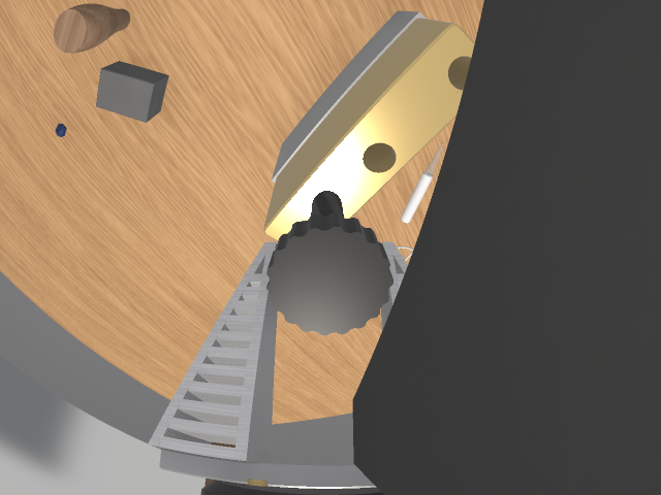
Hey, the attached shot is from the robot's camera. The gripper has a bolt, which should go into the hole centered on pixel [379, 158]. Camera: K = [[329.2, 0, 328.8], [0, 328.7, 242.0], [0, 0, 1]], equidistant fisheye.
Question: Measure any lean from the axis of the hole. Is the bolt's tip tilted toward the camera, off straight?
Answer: No.

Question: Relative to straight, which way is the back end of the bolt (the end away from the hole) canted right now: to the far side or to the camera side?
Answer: Camera side

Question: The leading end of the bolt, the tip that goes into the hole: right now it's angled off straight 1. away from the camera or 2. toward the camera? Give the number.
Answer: 1

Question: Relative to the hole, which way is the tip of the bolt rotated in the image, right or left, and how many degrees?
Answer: Left, 3 degrees

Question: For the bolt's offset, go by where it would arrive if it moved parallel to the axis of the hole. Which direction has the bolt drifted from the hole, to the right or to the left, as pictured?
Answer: It has drifted to the left.

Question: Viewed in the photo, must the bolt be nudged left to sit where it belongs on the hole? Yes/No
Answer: No

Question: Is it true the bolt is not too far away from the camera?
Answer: No

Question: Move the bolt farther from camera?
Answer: No
